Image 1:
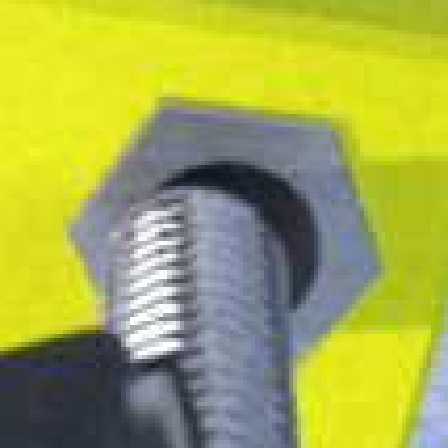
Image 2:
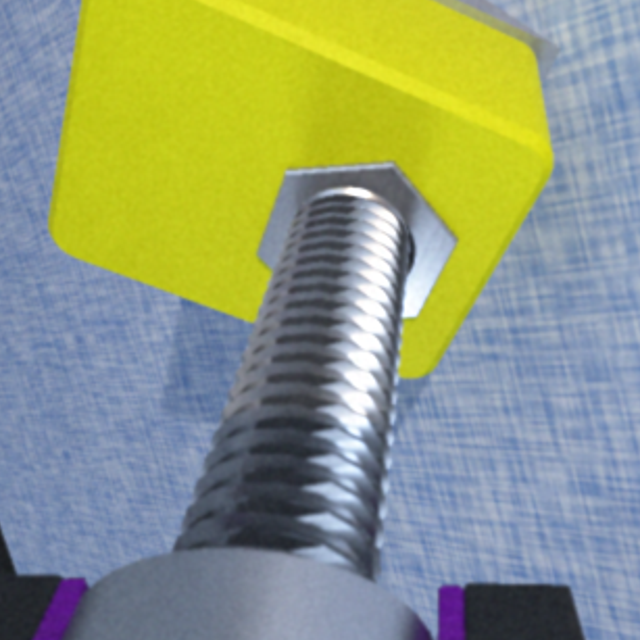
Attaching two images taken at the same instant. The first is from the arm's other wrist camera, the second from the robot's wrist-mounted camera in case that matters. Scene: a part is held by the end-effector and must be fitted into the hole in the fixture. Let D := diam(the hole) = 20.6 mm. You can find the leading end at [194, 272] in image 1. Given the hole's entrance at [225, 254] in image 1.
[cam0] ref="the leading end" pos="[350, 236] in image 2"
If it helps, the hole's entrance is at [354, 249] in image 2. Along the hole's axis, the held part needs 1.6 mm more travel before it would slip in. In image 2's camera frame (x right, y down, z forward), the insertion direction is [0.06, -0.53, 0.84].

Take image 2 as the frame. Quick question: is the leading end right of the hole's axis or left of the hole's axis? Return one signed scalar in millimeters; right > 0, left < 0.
-1.3

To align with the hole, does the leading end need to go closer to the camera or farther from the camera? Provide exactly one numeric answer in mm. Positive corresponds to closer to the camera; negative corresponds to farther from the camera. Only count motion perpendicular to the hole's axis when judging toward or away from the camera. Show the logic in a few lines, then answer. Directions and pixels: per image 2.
Image 2: leading end at [350, 236], hole at [354, 249]
Image 1: leading end at [194, 272], hole at [225, 254]
Let g be the gap along the axis, d the offset away from image 2's camera, and s the offset to the right in image 2
s ≈ -1.3 mm
In image 2 it looks -1.8 mm out along the axis: 0.56 g + 0.83 d + 0.01 s = -1.8
In image 1 it looks -3.3 mm across the axis (right is positive): 1.0 d + 0.05 s = -3.3
Solving: g = 1.6 mm, d = -3.2 mm
Answer: -3.2
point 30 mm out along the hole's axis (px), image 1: [225, 426]
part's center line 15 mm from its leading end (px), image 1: [193, 347]
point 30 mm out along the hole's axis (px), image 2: [318, 371]
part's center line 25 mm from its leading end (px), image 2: [327, 338]
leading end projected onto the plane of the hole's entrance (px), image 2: [352, 231]
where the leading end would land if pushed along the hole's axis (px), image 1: [194, 264]

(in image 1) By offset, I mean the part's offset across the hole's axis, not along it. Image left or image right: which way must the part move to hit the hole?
Image right

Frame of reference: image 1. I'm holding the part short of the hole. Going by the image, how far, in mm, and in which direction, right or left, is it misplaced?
3.3 mm, left

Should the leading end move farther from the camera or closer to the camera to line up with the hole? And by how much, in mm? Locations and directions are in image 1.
1.2 mm closer

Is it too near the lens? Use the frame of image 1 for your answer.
No
